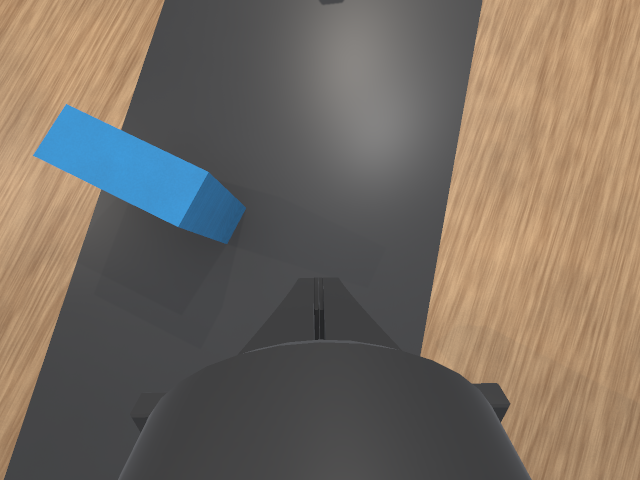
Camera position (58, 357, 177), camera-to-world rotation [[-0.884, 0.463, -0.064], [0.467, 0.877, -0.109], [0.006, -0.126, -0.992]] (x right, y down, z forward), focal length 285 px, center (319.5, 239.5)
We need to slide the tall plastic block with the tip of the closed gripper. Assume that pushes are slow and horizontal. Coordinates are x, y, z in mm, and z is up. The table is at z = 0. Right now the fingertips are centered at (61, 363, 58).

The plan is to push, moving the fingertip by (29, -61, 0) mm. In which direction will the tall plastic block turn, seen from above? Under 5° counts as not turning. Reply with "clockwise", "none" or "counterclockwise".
none

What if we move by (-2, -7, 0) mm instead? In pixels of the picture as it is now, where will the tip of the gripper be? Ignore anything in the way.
(315, 276)

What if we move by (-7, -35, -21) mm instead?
(298, 221)

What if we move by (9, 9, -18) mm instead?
(311, 318)
